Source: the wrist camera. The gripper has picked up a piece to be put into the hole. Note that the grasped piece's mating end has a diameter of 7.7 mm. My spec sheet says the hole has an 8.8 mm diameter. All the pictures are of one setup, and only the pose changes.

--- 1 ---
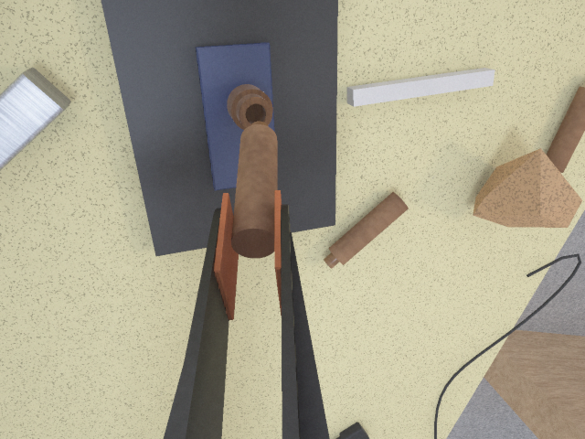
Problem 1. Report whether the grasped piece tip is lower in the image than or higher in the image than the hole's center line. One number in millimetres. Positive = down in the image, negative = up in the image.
+2
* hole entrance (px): (256, 114)
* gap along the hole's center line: 17 mm

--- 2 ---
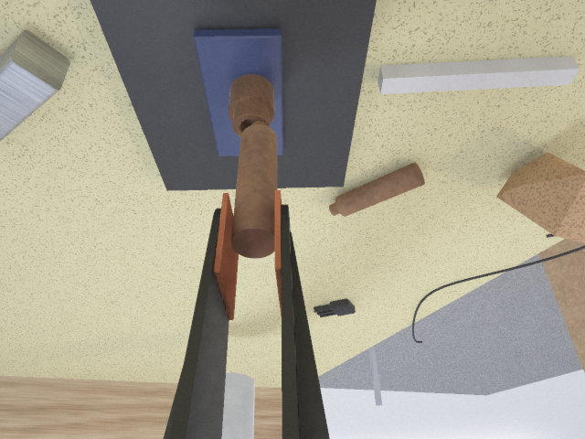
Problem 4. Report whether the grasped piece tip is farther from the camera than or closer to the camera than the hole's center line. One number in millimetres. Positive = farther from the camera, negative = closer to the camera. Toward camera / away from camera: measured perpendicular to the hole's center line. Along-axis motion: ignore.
-1
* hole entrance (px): (251, 128)
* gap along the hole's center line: 2 mm

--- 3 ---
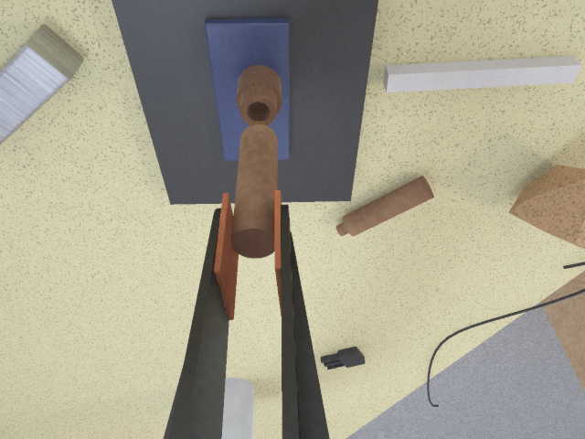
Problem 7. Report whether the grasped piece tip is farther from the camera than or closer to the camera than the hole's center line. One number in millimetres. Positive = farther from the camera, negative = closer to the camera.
+4
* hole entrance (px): (258, 112)
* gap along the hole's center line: 6 mm
